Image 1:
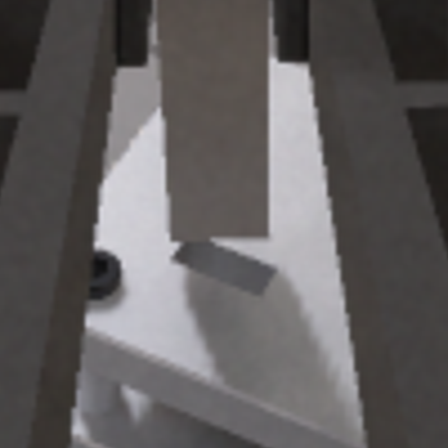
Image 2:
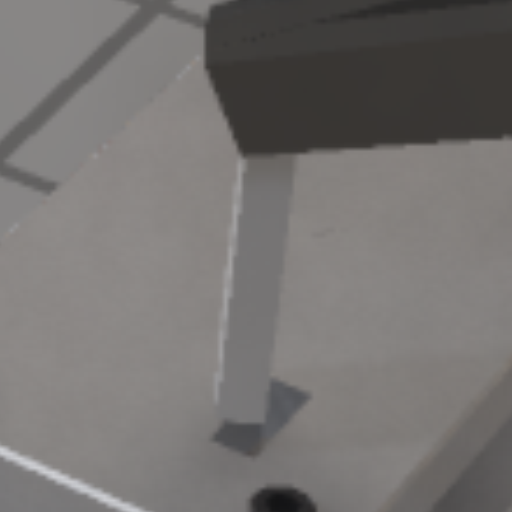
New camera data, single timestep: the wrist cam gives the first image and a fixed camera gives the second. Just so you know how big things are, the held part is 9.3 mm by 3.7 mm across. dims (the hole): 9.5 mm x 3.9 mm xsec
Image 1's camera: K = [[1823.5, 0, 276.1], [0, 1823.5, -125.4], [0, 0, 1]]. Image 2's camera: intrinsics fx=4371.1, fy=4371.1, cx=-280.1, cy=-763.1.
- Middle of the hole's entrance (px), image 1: (223,264)
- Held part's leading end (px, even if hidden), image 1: (219,229)
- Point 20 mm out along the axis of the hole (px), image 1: (230,112)
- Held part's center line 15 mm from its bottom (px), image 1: (216,117)
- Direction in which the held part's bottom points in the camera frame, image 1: [0.00, 0.78, 0.62]
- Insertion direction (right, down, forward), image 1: [-0.04, 0.79, 0.61]
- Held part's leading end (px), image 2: (240,387)
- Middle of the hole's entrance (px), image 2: (261,416)
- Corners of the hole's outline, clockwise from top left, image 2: (268,375), (312,395), (254,458), (208,439)
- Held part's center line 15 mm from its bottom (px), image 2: (259,228)
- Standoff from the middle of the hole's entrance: 2.8 mm
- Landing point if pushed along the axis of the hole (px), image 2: (237,418)
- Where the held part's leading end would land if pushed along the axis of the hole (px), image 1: (218,249)
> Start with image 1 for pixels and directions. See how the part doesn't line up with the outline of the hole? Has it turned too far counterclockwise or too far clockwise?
counterclockwise
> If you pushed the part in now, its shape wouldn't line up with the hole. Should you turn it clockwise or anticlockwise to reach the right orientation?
Turn it clockwise.
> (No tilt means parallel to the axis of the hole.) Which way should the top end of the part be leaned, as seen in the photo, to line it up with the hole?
Right
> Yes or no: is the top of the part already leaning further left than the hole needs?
yes
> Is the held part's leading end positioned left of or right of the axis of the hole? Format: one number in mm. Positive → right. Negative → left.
-0.5
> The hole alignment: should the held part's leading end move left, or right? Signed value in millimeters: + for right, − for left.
0.5
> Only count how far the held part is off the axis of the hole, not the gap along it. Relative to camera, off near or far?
Far
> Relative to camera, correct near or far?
Near
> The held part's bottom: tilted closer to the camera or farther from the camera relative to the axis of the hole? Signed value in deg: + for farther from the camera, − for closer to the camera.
1
